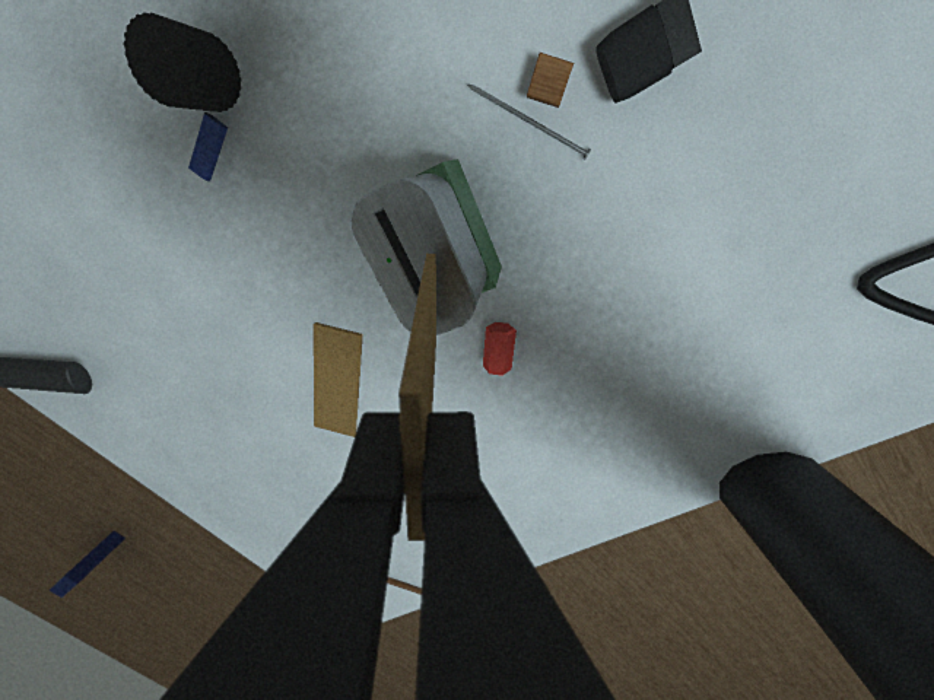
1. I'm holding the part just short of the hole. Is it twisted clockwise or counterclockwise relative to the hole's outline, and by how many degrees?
Clockwise, 26 degrees.
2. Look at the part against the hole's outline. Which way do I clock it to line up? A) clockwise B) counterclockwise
B
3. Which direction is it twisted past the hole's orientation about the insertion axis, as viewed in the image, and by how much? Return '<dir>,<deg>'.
clockwise,26
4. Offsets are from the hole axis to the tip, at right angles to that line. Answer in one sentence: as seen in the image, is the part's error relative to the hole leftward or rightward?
Its error is rightward.
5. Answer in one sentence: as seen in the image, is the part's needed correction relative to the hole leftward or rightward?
Its needed correction is leftward.
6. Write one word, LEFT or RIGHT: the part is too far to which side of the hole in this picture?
RIGHT
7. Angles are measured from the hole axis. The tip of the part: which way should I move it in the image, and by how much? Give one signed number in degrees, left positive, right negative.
-12°
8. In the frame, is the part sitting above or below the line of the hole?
Below
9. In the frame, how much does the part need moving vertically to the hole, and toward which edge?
14.7 mm, toward the top edge
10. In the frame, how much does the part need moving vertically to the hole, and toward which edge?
14.7 mm, toward the top edge
